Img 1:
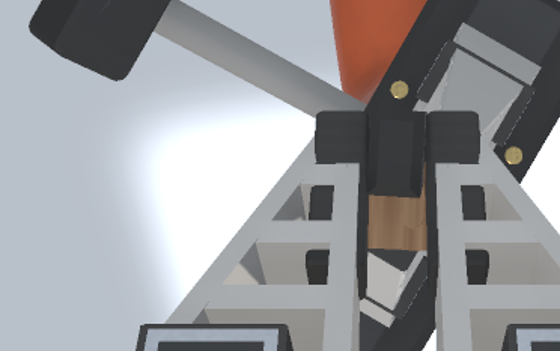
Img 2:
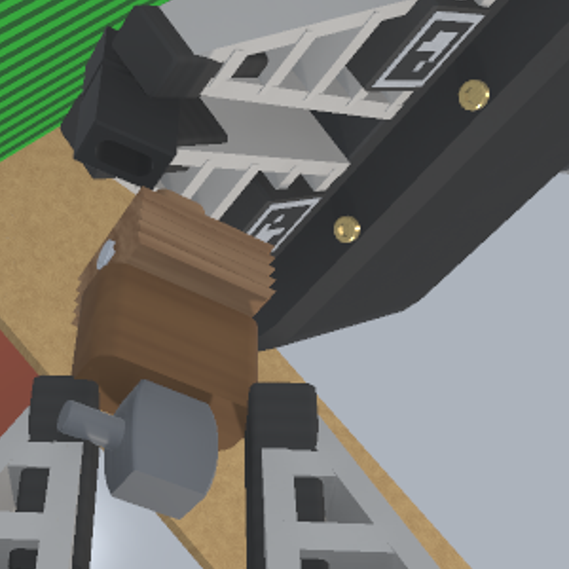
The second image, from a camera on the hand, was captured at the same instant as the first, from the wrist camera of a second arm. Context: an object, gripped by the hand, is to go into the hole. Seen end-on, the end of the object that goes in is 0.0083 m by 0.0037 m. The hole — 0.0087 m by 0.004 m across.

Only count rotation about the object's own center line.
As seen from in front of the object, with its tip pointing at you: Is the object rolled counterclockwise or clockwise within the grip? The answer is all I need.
Counterclockwise

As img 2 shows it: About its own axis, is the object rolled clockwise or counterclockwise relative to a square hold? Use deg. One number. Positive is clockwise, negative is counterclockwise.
28.0

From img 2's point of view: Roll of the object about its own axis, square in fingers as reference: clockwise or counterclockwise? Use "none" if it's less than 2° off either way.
Clockwise
